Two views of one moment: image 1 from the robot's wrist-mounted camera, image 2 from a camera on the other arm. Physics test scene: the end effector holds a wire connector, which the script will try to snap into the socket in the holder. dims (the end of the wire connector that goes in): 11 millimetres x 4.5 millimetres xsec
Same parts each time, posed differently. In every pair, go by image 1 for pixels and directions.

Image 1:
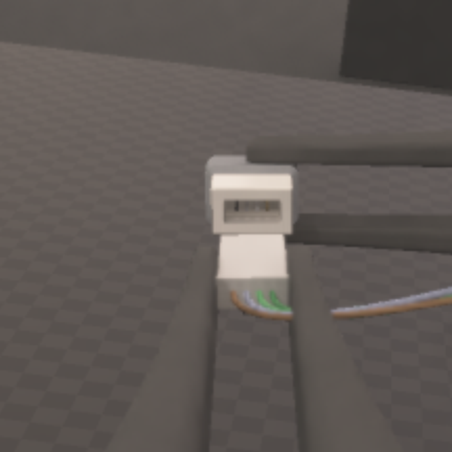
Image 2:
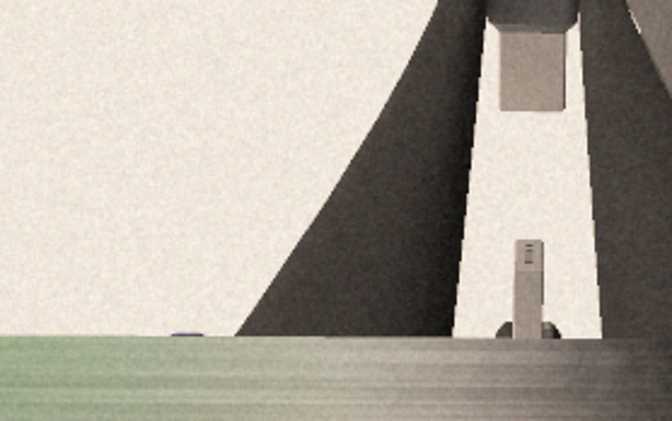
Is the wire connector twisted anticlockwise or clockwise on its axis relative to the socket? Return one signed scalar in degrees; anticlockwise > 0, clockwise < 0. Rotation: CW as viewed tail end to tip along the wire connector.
0
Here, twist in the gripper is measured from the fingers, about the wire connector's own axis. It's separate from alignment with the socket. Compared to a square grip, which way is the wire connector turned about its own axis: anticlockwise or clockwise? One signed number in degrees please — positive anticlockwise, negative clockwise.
0
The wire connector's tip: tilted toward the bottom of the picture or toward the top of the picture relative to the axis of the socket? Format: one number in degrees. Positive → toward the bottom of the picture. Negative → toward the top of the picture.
0
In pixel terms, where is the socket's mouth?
(252, 211)

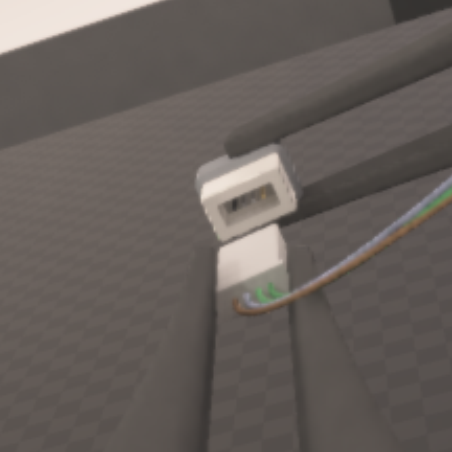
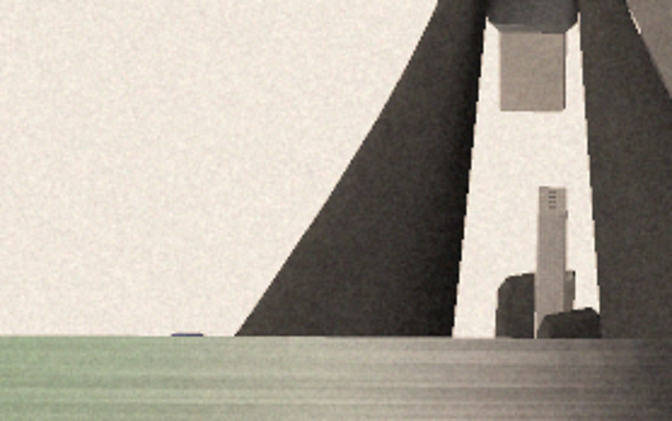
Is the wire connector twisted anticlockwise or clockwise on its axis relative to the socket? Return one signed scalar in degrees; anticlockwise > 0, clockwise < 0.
1
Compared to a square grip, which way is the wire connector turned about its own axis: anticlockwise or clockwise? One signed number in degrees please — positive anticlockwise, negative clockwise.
24
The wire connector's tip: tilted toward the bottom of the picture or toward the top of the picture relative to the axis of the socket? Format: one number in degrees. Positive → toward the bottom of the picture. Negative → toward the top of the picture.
0
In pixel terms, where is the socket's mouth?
(248, 205)

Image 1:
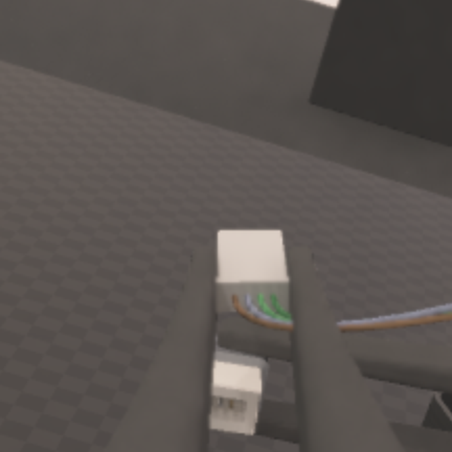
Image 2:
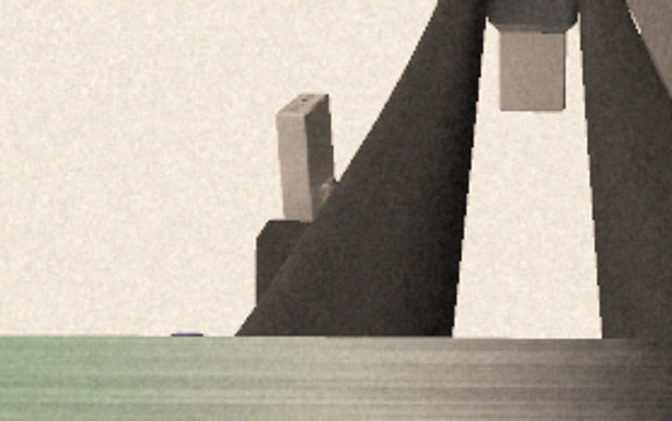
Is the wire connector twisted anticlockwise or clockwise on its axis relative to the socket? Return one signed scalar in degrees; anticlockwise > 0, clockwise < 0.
10
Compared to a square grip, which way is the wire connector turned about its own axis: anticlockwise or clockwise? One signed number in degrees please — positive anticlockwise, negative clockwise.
0
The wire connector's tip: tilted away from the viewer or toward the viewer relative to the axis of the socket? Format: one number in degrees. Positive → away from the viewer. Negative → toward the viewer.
-3
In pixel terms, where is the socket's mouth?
(215, 407)

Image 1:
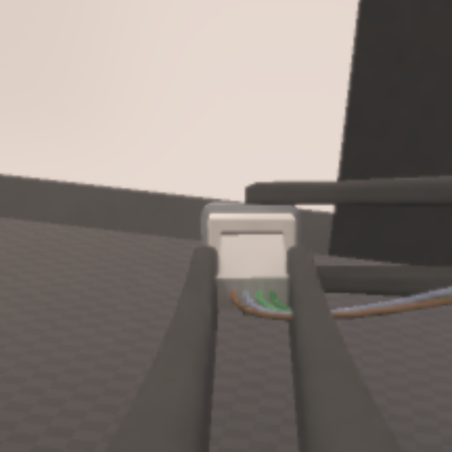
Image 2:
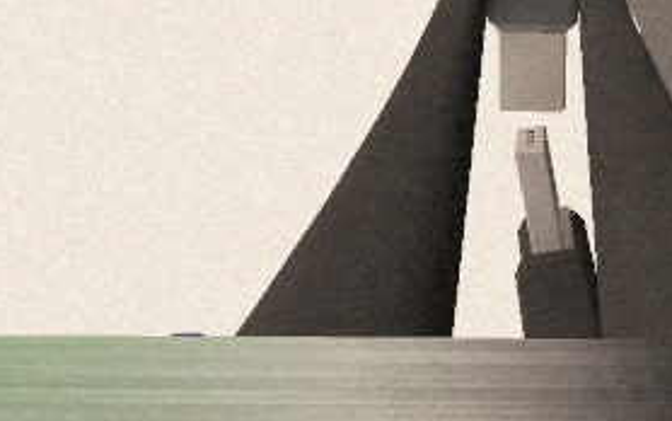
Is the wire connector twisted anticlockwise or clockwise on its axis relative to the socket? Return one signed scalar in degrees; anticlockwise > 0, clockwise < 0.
1
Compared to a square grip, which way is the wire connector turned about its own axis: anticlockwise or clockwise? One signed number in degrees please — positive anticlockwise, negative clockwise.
0
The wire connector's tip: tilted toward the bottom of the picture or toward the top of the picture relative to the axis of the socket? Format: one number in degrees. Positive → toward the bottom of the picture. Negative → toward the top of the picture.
-11
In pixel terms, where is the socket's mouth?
(252, 244)

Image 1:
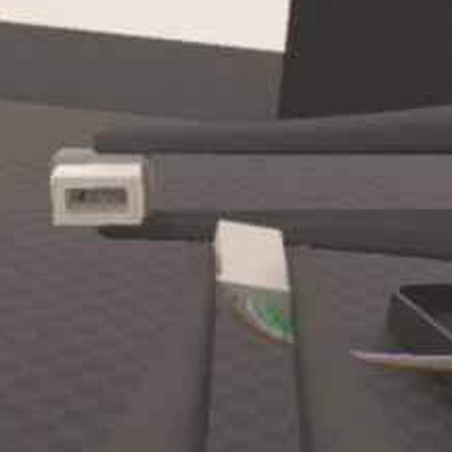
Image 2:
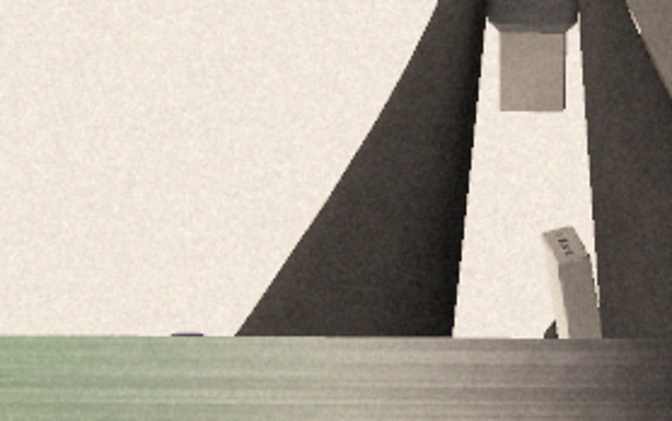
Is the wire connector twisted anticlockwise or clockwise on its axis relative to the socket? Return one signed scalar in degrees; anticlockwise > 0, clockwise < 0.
-11
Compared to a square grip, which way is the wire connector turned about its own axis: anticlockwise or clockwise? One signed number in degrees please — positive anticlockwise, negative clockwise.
-11
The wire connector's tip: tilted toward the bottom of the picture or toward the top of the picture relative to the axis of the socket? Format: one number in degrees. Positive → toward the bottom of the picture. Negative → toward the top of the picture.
-10
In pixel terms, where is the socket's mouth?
(96, 200)
